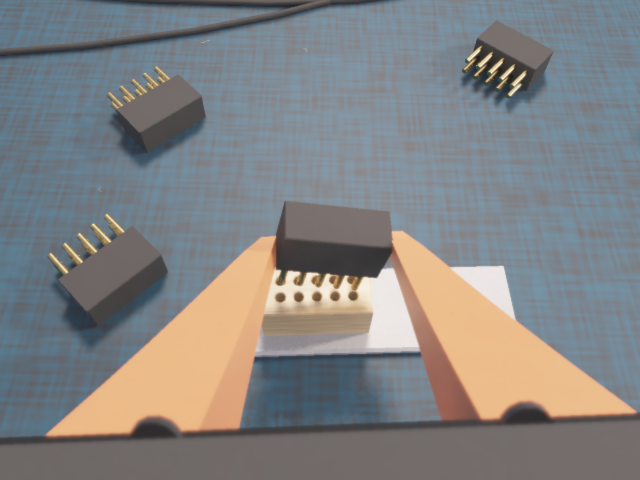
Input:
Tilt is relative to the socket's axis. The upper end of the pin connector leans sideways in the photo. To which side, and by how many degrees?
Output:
Right, 11°

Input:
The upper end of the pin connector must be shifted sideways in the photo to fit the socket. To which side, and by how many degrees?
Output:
Left, 11°

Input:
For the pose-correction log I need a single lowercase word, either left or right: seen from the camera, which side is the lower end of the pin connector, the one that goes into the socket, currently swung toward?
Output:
left

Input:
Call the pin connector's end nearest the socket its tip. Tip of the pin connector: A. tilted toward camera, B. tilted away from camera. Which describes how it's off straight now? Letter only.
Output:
A

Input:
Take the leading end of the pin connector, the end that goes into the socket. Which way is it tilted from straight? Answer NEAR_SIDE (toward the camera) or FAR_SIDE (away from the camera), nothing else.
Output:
NEAR_SIDE
